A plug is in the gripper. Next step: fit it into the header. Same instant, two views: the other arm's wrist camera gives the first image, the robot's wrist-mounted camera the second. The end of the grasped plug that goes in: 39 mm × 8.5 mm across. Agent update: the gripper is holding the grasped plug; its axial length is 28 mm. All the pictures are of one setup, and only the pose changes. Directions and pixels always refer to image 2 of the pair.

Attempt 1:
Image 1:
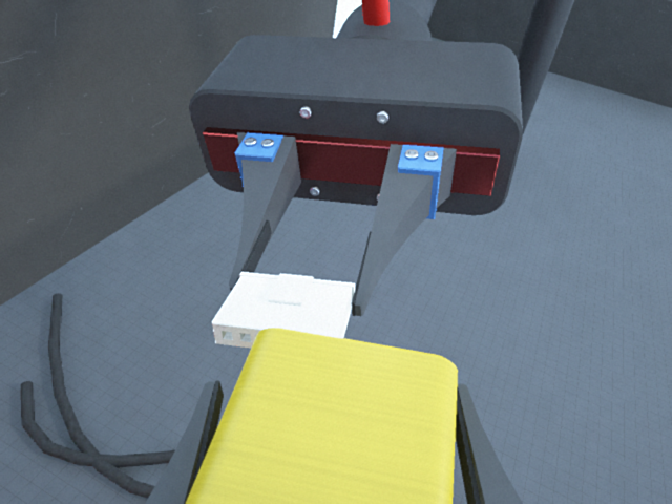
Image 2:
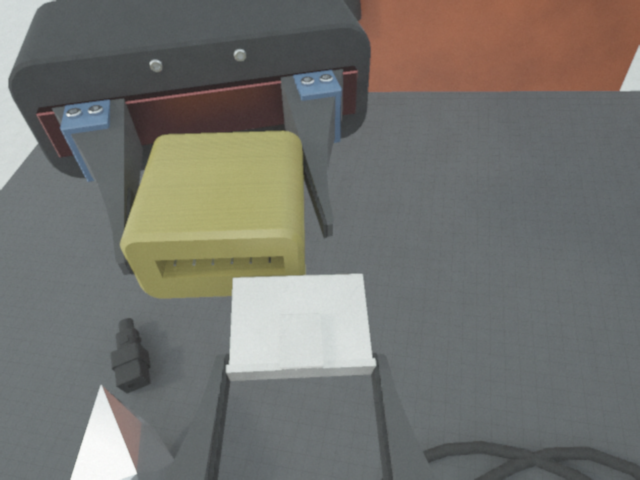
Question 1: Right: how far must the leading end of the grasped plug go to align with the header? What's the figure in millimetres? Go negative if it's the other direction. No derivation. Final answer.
-24
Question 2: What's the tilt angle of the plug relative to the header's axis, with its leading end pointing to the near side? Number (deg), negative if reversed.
11
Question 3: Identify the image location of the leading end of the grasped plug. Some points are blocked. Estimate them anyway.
(298, 281)

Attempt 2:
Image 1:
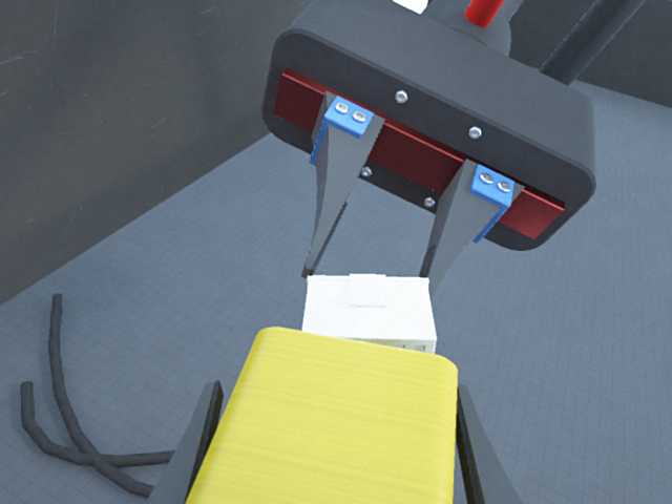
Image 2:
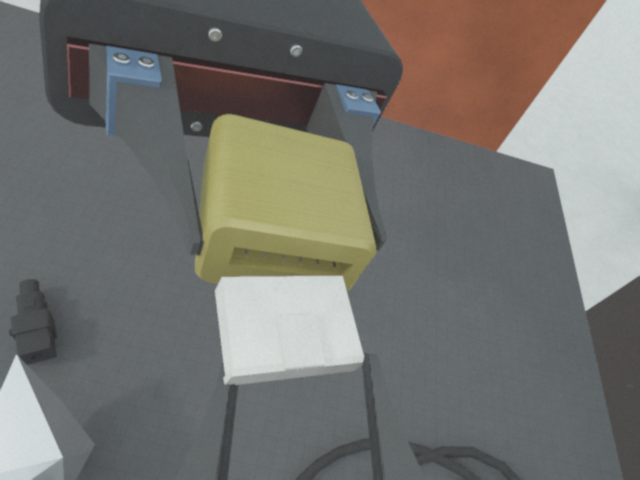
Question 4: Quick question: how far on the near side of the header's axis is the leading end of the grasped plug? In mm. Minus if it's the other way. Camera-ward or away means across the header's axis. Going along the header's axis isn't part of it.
2
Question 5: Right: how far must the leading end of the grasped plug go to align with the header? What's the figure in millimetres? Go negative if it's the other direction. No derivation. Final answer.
4
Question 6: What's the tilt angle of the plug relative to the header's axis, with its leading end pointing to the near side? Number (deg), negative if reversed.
10
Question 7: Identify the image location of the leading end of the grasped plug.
(281, 282)

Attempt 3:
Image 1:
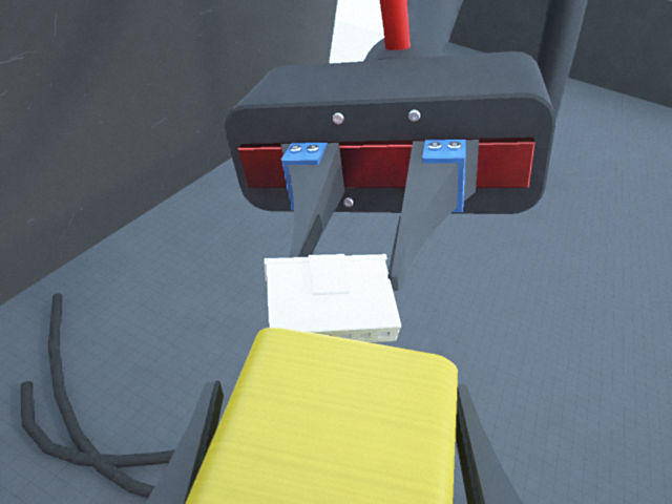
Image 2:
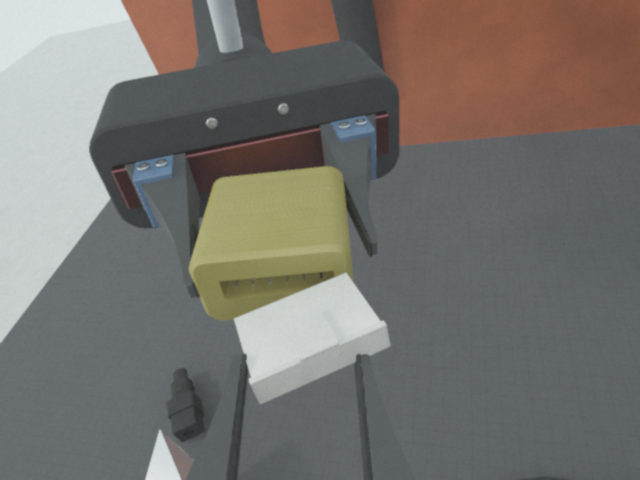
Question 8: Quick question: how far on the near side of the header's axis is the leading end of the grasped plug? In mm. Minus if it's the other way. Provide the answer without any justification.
1
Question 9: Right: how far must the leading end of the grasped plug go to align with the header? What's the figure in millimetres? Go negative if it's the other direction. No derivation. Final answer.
-6
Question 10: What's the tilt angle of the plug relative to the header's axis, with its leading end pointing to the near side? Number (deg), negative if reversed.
-11
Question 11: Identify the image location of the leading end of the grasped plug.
(294, 304)

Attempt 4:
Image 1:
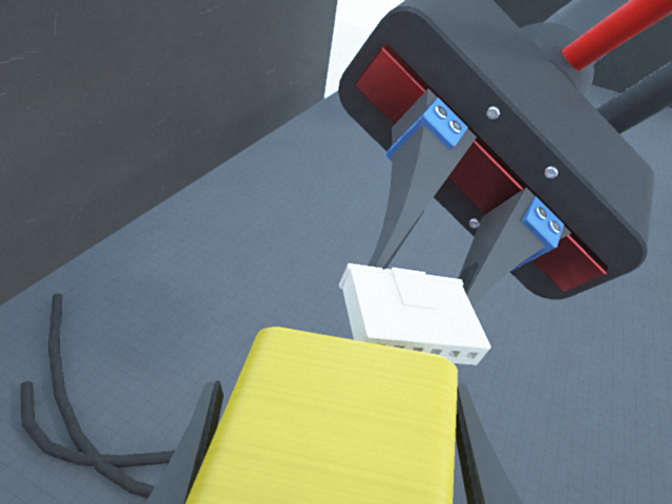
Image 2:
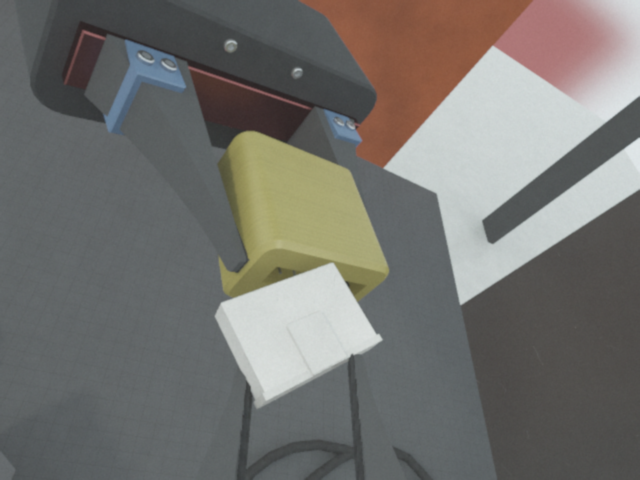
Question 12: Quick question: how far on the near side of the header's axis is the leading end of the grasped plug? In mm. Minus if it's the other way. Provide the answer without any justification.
17
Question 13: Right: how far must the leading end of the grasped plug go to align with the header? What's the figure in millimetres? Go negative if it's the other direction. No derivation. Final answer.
13
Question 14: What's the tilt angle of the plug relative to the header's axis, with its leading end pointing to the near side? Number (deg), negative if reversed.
15
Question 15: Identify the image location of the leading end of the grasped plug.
(276, 287)

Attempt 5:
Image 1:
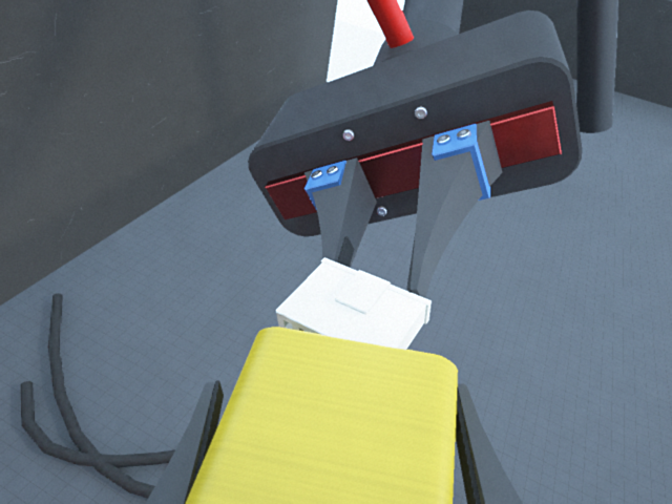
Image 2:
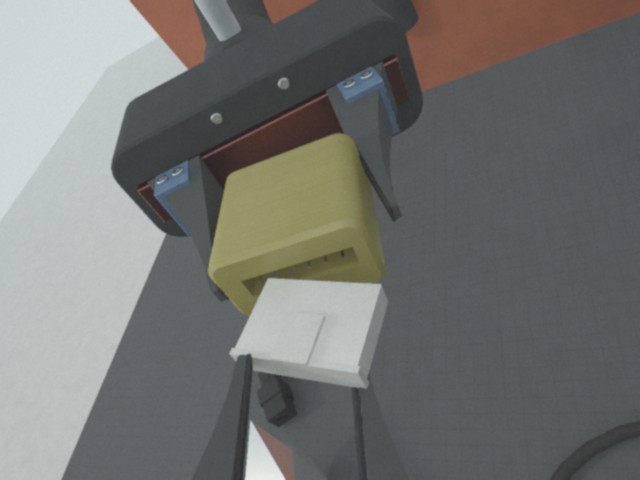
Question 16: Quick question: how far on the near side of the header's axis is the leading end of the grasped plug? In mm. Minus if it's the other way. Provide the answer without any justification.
1
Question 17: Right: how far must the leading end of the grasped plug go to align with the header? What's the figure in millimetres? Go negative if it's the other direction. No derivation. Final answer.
-8
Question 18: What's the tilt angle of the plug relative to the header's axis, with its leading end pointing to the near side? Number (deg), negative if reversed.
8
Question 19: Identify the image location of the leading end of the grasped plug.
(325, 288)
